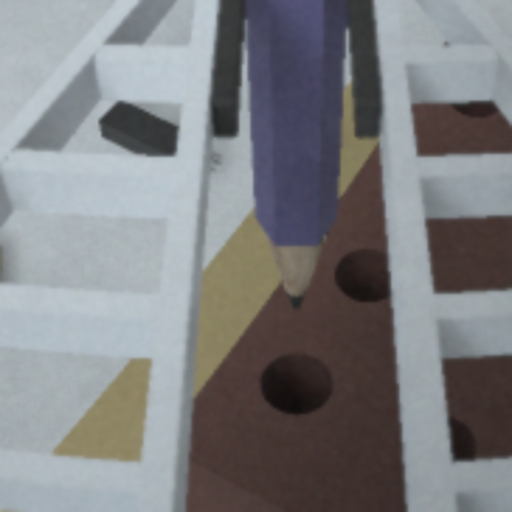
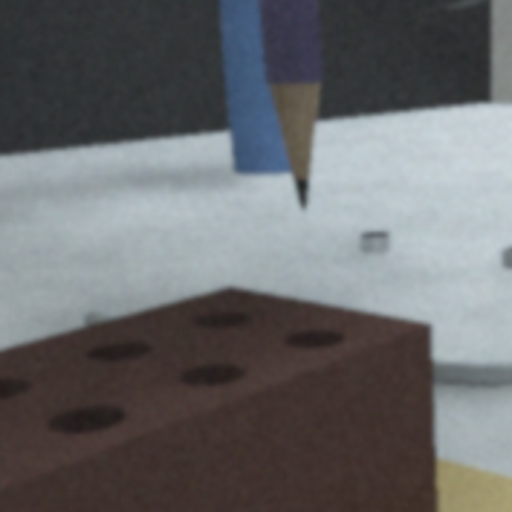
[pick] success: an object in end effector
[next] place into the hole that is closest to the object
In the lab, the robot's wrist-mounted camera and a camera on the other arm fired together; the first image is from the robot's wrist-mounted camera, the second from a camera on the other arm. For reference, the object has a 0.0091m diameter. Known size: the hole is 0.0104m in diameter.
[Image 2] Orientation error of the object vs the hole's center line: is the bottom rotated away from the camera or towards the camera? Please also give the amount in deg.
0.0°
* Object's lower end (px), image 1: (296, 306)
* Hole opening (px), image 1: (296, 383)
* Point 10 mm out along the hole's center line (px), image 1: (296, 352)
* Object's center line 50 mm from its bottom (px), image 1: (296, 15)
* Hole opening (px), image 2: (313, 339)
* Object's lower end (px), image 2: (303, 209)
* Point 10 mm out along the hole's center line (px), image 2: (309, 281)
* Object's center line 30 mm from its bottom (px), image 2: (288, 10)
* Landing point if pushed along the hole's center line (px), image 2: (313, 339)
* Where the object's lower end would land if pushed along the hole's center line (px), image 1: (296, 382)
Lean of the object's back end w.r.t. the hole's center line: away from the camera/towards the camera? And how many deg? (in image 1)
0.0°
